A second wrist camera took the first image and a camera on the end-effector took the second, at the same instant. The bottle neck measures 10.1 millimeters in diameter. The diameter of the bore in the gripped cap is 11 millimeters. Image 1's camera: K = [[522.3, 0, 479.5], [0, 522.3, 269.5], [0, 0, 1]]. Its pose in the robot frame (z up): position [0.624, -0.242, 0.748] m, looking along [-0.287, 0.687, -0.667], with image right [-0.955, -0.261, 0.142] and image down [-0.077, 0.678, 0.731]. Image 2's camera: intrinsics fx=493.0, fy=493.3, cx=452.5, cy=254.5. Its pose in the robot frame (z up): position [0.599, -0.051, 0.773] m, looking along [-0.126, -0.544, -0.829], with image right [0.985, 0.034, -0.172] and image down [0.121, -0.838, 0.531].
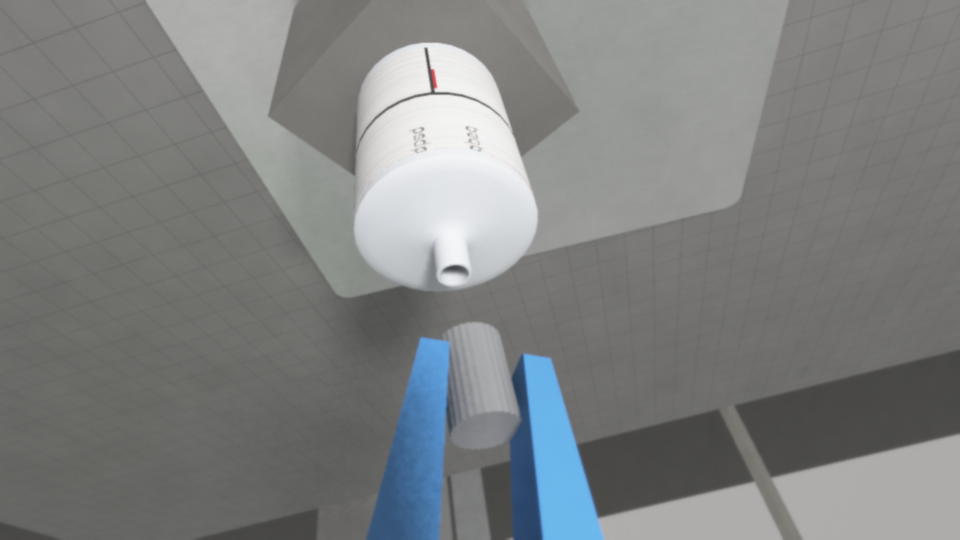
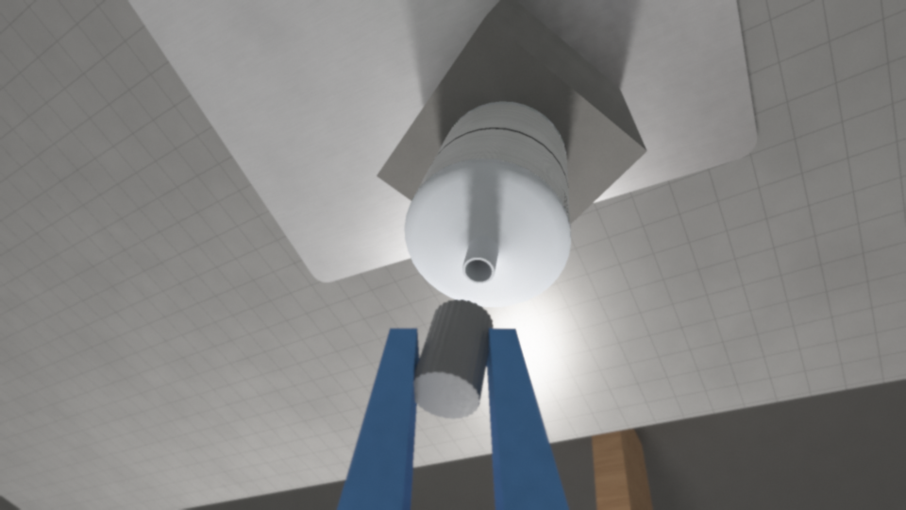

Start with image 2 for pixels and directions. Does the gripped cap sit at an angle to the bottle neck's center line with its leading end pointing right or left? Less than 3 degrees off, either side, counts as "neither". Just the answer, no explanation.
neither
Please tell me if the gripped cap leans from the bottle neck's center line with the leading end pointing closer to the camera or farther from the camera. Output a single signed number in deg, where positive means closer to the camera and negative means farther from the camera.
3.5
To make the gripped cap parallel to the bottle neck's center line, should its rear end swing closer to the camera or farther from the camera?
Closer
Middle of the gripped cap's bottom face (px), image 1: [468, 342]
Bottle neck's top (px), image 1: [454, 275]
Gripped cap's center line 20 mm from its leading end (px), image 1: [482, 412]
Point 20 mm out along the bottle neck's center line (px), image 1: [462, 332]
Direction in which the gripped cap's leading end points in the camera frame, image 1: [-0.17, -0.69, 0.70]
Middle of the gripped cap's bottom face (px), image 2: [463, 322]
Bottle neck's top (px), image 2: [478, 271]
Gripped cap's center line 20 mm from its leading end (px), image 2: [448, 380]
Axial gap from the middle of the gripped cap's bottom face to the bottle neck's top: 24 mm
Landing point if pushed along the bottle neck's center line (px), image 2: [475, 272]
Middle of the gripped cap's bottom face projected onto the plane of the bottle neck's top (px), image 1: [458, 273]
